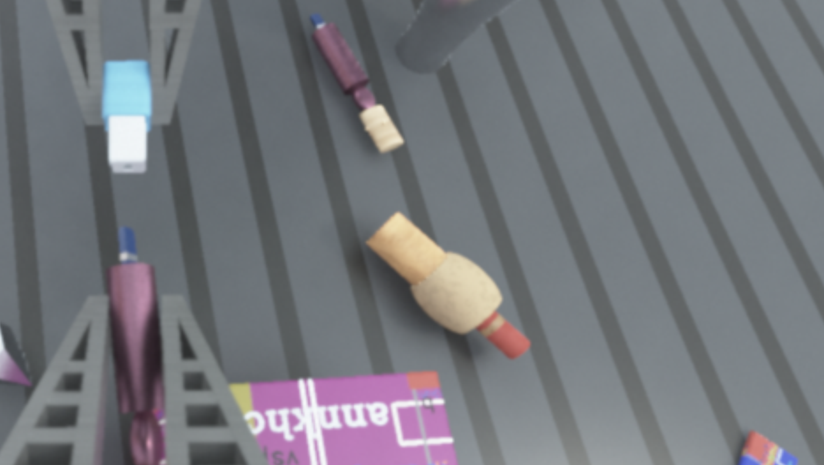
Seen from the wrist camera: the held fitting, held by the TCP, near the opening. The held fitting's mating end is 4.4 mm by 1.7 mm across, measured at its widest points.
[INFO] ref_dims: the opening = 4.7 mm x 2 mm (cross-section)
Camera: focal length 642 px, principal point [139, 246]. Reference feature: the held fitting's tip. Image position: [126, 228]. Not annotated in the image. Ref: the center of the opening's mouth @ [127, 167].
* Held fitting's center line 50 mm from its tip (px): [147, 452]
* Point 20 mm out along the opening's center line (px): [128, 249]
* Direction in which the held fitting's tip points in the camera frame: [-0.10, -0.96, 0.25]
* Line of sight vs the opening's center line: 75°
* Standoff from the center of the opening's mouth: 16 mm
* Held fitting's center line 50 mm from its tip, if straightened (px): [127, 450]
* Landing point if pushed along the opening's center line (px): [125, 162]
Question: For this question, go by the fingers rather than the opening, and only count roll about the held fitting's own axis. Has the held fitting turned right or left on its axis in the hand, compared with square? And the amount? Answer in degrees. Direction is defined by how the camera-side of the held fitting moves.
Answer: Hard to tell from this view: probably between 65° left and 21° left. A closer look or another angle would help.
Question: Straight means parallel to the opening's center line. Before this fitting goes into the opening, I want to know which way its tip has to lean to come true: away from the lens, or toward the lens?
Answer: Toward the lens
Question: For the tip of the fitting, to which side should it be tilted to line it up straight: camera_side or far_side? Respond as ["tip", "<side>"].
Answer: ["tip", "camera_side"]
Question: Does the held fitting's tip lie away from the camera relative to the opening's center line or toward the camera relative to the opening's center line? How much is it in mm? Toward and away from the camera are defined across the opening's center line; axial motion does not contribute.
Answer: Toward, 4 mm
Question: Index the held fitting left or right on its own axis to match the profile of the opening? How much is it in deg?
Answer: Hard to tell from this view: somewhere between 23° right and 67° right. I'd look again from closer, or from another side.
